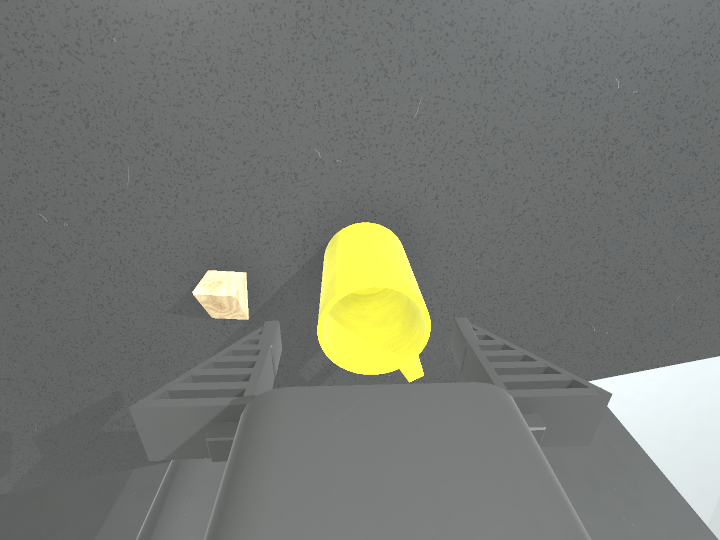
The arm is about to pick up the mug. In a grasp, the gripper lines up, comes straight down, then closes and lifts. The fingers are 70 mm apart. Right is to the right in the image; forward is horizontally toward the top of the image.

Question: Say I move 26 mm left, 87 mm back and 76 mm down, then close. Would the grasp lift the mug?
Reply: No.

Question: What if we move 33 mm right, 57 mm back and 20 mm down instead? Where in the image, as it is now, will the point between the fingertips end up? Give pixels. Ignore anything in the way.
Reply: (425, 395)

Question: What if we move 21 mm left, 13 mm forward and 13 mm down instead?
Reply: (316, 290)

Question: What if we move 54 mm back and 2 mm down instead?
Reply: (365, 422)

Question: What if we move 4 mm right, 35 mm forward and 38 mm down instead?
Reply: (371, 220)

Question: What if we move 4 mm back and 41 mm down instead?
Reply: (361, 291)

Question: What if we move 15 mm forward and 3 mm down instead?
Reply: (366, 298)

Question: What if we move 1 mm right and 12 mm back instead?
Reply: (370, 355)

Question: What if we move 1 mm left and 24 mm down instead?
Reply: (360, 302)
